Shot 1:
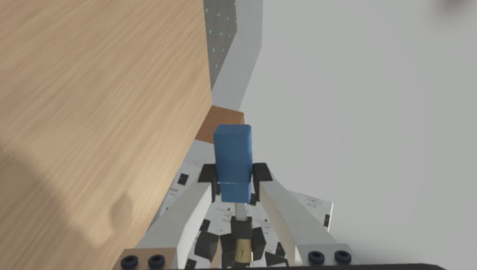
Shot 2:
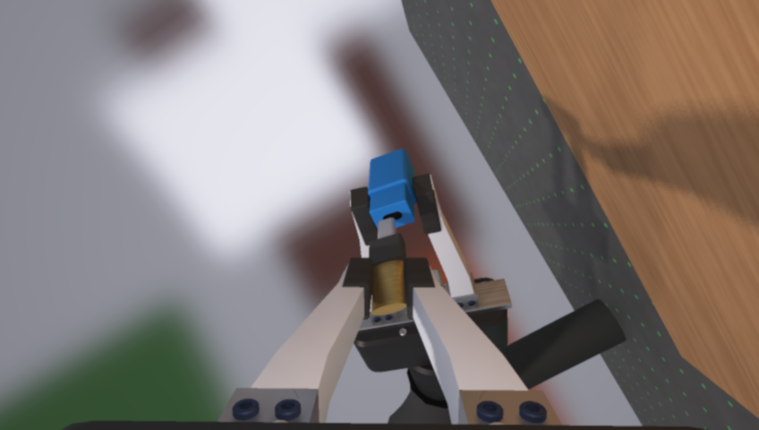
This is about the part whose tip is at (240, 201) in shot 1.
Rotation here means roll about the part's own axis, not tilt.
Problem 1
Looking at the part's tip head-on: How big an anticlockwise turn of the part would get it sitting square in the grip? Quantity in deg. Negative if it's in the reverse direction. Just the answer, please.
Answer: 21

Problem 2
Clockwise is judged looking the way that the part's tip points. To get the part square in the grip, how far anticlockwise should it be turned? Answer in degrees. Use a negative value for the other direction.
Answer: -21

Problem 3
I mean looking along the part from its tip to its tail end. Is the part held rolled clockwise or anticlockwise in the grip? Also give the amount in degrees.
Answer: clockwise, 21°
